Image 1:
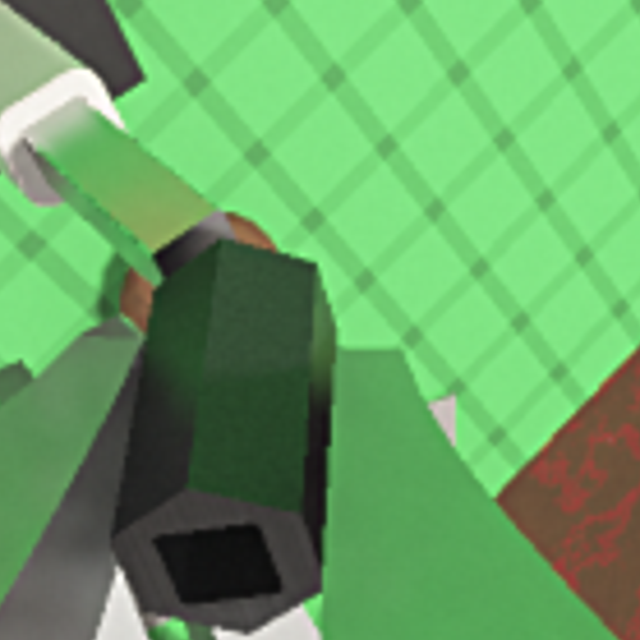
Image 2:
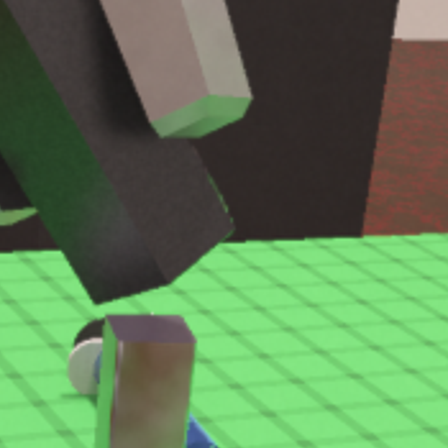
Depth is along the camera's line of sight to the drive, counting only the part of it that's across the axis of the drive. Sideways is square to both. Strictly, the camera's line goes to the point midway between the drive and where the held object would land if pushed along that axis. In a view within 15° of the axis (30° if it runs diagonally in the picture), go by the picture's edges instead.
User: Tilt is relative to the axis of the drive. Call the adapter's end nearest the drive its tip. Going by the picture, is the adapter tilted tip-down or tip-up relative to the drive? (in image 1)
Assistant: tip-up
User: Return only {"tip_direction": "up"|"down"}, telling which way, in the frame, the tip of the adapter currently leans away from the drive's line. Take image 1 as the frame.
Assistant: {"tip_direction": "up"}
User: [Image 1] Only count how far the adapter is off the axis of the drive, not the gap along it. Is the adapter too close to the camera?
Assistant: No.
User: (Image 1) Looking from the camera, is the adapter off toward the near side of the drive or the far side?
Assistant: Far side
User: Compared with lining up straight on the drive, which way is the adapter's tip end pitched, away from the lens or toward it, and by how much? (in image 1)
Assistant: Away from the lens, 12°
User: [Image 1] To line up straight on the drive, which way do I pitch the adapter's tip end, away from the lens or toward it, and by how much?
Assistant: Toward the lens, 12°
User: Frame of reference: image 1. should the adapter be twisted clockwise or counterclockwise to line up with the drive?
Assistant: counterclockwise
